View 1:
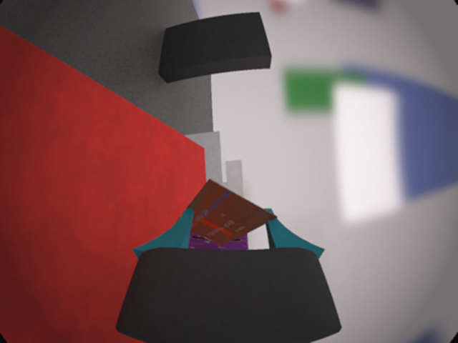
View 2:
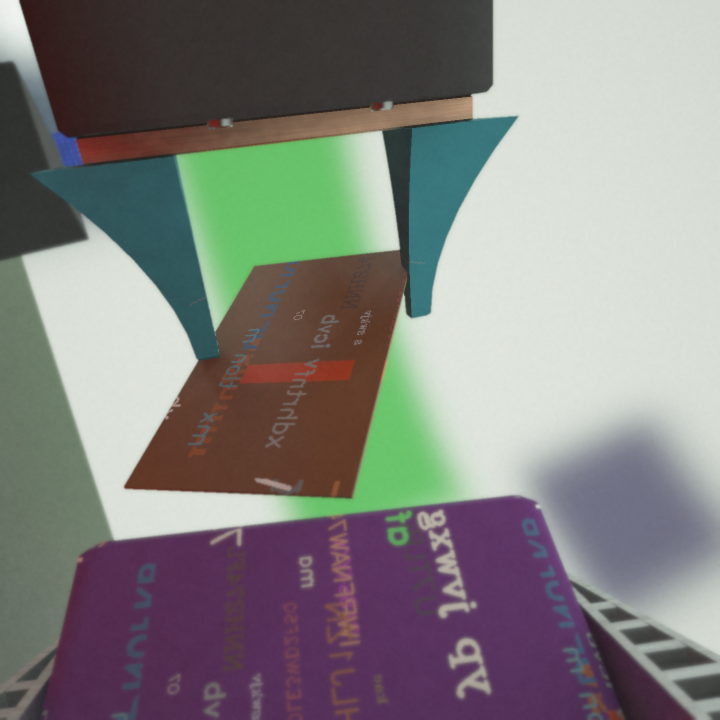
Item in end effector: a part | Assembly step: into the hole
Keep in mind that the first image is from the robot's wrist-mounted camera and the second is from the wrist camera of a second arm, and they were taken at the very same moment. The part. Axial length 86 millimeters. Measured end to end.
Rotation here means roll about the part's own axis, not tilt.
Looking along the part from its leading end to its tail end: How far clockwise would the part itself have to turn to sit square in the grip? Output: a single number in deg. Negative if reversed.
16
